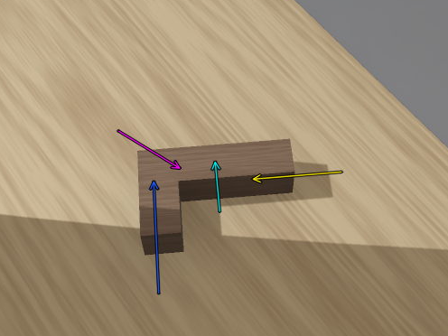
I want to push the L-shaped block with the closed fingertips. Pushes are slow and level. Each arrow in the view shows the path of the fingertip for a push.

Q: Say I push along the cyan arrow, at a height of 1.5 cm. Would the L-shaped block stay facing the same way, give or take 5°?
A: No.
